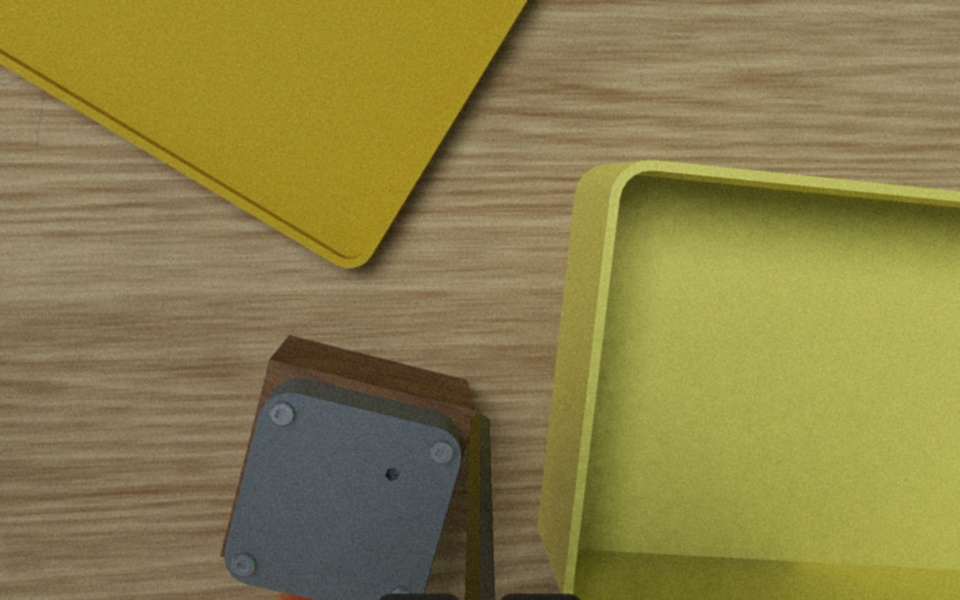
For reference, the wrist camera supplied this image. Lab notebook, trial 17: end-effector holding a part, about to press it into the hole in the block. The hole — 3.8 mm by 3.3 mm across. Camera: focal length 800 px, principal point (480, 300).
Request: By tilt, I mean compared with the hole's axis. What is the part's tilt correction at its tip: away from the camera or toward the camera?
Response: The tip needs 5° away from the camera.
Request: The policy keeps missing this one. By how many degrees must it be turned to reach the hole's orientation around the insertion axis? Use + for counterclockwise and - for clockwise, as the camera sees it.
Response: -16°
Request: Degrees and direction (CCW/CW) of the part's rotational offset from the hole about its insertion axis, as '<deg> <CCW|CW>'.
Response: 16 CCW
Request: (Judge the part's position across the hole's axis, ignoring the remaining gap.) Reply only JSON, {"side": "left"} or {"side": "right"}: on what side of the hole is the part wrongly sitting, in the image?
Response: {"side": "right"}
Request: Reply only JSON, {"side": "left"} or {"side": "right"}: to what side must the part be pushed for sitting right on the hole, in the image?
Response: {"side": "left"}
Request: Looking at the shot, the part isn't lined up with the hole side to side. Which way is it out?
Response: Right
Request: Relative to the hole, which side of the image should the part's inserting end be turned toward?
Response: Left
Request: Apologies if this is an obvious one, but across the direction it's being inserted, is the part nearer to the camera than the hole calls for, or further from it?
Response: nearer
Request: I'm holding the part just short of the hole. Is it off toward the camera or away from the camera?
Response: It's off toward the camera.
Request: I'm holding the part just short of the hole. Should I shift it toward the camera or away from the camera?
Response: I should shift it away from the camera.
